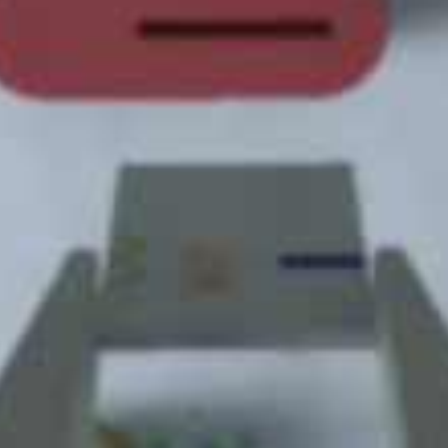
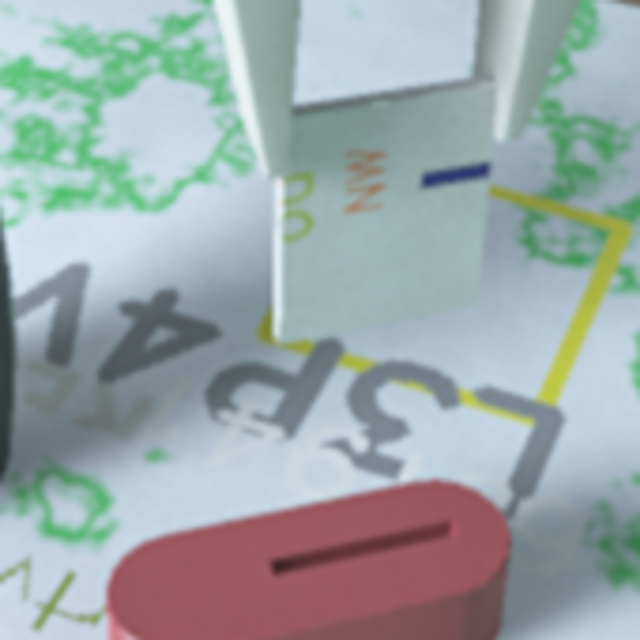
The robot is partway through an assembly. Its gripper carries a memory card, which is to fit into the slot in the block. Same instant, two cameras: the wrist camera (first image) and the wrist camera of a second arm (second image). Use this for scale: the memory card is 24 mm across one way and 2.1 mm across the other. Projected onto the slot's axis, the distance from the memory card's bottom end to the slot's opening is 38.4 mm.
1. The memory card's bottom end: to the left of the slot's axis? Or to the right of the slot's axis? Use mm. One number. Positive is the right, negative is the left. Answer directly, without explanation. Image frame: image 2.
0.0
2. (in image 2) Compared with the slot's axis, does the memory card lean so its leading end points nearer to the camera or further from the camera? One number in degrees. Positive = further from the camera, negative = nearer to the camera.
0
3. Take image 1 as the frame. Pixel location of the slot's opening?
(235, 29)
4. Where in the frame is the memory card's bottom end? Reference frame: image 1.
(235, 170)
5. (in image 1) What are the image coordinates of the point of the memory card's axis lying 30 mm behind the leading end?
(236, 329)
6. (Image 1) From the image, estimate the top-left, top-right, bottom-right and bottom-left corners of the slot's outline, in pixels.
(135, 19), (334, 19), (333, 38), (136, 38)
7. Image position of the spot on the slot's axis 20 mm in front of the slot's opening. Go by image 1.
(235, 96)
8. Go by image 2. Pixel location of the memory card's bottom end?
(376, 320)
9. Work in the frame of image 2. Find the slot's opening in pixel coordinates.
(364, 547)
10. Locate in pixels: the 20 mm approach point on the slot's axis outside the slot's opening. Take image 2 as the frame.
(370, 434)
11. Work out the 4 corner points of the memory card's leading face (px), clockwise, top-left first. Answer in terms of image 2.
(274, 332), (471, 295), (477, 307), (279, 345)
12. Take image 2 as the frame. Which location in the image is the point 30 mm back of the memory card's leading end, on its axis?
(388, 110)
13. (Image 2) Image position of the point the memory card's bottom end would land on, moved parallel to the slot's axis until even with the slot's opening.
(364, 546)
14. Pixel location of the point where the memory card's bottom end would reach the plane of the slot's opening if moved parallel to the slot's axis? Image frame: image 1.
(235, 28)
